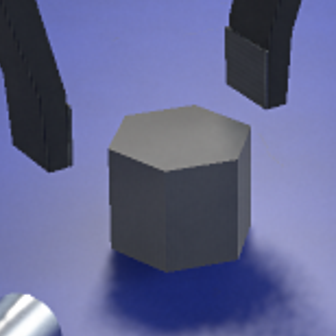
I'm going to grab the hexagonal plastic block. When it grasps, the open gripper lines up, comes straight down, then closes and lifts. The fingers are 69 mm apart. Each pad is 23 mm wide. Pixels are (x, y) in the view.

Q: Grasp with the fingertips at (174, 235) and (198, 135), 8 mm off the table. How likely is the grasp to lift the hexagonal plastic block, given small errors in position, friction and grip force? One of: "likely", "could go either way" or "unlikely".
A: unlikely
